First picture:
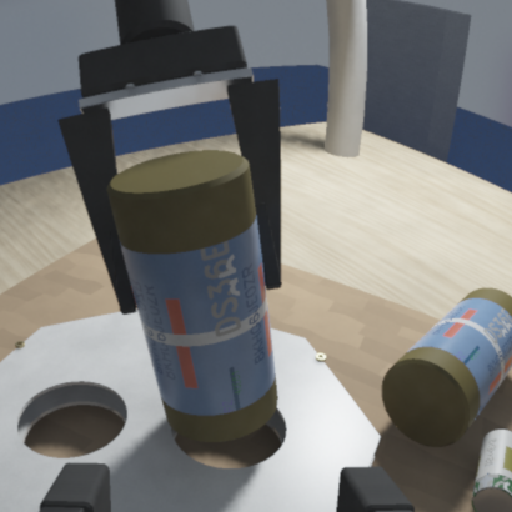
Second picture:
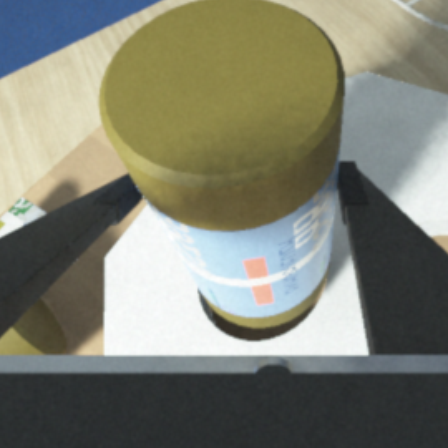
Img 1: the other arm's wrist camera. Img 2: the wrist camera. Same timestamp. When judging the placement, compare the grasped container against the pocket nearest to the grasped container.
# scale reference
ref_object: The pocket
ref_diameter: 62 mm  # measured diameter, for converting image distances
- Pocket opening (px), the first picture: (229, 425)
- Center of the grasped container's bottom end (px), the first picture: (221, 405)
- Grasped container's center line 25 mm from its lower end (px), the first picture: (214, 366)
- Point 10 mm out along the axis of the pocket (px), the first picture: (229, 411)
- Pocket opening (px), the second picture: (261, 270)
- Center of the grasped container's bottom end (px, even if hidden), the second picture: (263, 258)
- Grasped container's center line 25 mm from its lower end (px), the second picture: (258, 236)
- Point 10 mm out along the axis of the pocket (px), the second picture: (256, 262)
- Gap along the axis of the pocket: 14.1 mm
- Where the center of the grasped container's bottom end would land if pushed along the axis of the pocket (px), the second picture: (270, 270)
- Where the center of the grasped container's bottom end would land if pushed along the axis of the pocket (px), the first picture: (221, 425)
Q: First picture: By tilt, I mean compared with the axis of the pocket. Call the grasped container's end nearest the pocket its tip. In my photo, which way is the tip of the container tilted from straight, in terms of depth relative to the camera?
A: Toward the camera
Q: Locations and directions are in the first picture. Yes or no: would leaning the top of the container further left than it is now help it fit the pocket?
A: no
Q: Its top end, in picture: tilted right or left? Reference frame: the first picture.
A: left
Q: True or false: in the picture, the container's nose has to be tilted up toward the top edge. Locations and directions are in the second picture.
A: False
